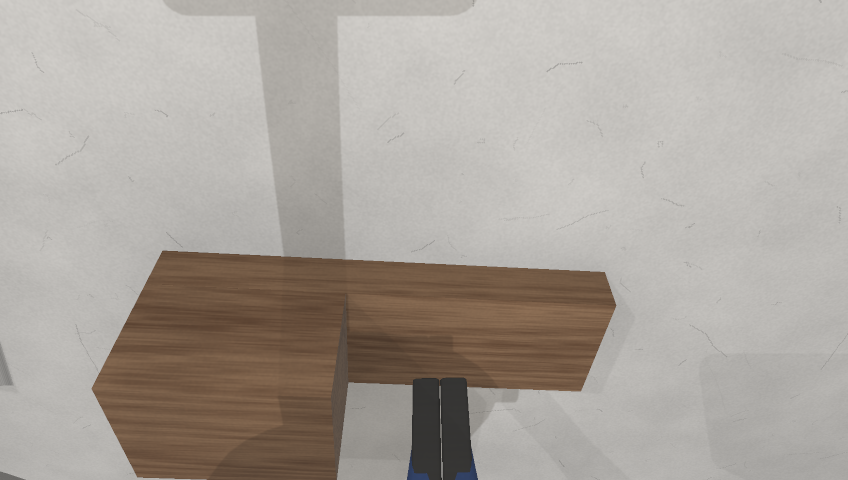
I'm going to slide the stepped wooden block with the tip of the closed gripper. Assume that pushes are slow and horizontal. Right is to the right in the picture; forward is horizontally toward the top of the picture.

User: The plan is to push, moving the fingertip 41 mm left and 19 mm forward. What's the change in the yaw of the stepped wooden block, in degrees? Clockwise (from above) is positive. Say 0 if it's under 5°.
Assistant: -19
